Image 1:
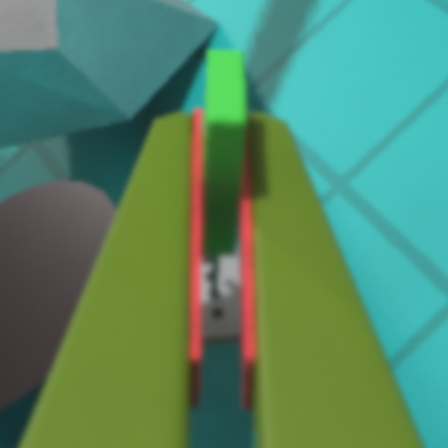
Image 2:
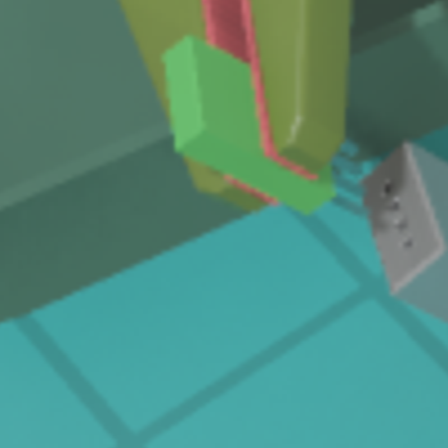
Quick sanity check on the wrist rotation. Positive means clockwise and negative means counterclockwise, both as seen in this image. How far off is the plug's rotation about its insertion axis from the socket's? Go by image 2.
8°
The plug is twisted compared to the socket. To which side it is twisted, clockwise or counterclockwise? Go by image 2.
Clockwise
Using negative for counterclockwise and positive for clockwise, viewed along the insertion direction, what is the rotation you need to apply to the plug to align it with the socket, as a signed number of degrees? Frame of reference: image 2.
-8°
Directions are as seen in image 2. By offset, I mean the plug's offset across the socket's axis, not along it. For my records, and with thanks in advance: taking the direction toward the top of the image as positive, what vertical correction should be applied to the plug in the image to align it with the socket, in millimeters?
-1.1 mm
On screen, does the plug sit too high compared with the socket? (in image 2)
Yes
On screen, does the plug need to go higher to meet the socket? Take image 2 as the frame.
No
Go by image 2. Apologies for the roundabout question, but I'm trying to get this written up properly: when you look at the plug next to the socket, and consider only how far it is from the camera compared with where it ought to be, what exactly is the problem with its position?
It's too far from the camera
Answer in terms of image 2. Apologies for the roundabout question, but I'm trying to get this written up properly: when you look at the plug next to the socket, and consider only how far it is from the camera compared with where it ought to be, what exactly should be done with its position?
Move it closer to the camera
